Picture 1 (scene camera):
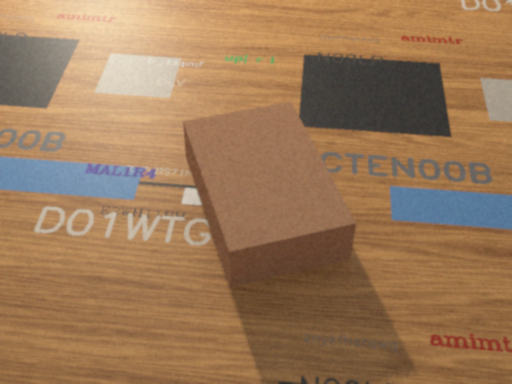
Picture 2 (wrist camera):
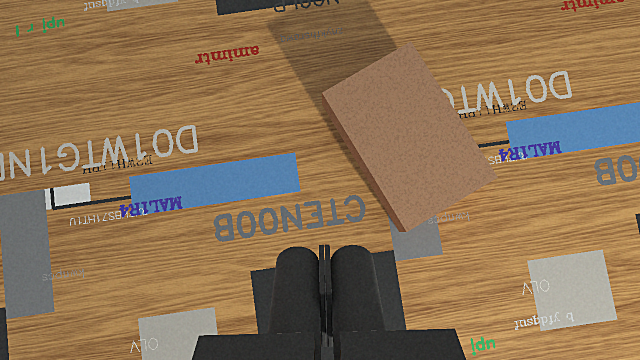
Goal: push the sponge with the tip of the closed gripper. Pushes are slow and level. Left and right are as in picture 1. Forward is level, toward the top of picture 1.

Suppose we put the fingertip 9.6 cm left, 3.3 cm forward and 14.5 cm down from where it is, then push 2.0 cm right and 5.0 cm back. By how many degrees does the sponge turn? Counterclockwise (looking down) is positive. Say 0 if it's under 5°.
0
